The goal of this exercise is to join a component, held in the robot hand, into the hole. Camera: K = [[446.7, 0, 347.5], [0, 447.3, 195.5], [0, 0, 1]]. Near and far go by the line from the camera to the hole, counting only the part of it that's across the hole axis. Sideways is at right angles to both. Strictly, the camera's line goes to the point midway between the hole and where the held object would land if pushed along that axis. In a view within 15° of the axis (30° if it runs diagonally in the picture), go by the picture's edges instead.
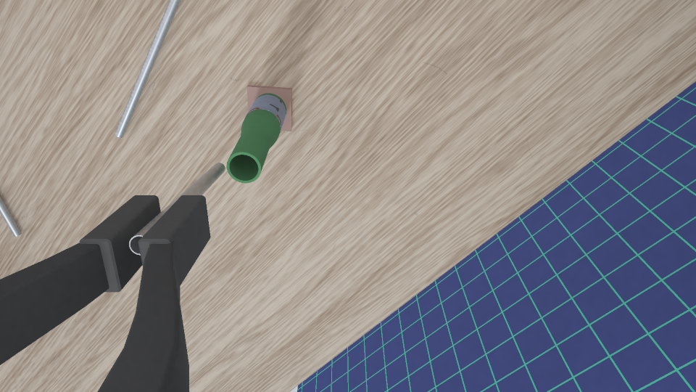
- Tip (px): [219, 168]
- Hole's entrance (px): [243, 167]
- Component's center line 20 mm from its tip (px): [210, 177]
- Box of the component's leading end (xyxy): [213, 162, 225, 173]
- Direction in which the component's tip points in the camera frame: [-0.07, -0.26, 0.96]
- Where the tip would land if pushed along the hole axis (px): [219, 167]

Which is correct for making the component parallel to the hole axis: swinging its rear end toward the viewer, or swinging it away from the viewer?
Away

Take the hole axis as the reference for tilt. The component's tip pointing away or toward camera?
away

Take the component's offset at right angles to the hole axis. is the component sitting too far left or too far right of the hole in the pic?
too far left
